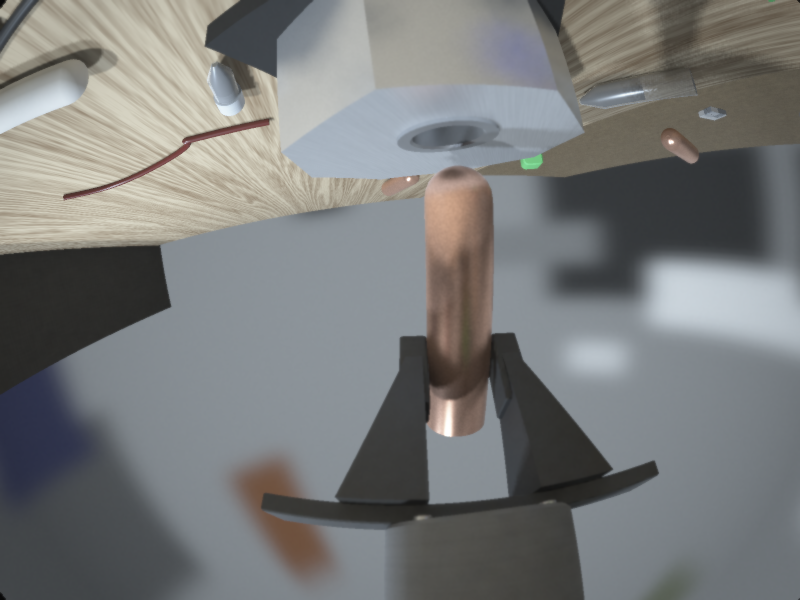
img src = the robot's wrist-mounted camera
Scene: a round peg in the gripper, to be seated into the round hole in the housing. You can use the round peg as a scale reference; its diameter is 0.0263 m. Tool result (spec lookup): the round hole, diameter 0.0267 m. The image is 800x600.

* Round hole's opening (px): (448, 138)
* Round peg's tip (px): (457, 166)
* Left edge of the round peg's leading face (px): (450, 167)
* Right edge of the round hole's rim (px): (484, 134)
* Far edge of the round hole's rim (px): (450, 147)
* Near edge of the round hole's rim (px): (446, 127)
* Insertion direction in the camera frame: [-0.13, -0.97, -0.20]
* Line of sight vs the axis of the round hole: 73°
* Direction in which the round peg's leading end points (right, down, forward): [-0.03, -0.98, -0.19]
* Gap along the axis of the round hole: 10.3 mm
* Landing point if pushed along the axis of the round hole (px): (453, 142)
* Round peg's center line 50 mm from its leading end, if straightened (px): (472, 294)

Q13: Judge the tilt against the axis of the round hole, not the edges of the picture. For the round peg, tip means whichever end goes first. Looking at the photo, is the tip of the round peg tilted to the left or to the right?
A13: To the right.

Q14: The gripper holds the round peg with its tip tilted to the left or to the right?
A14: The tip is tilted to the right.

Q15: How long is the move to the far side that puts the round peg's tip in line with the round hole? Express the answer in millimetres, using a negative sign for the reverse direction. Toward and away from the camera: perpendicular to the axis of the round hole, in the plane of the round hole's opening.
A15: -5.8

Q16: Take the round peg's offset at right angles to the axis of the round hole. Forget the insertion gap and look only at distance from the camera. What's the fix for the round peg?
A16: Move it toward the camera.

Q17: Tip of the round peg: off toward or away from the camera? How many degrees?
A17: Away, 2°
